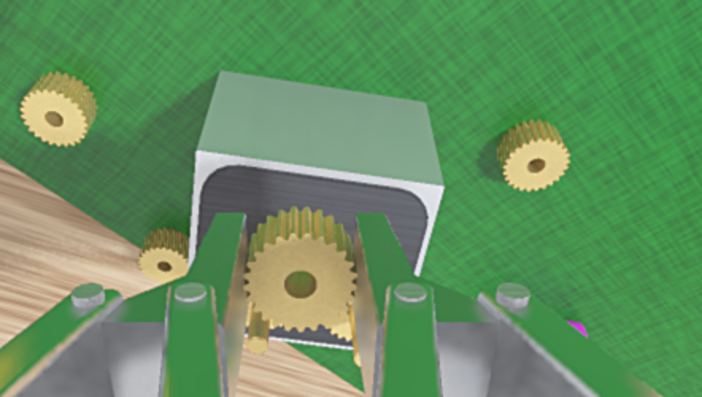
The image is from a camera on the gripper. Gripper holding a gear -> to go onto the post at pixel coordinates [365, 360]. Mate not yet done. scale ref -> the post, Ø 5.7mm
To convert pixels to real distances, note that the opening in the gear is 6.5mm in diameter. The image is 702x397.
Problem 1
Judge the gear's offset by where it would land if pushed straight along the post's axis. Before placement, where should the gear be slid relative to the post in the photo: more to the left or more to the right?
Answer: It should be slid more to the right.
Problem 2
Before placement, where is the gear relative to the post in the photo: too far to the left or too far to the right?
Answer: It's too far to the left.
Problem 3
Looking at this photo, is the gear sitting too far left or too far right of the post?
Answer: It's sitting too far left.
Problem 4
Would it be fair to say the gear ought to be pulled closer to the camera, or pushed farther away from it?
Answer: pushed
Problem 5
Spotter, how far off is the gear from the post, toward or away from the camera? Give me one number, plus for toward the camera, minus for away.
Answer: +40 mm
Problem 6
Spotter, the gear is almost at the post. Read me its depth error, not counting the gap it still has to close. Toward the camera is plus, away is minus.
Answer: +40 mm
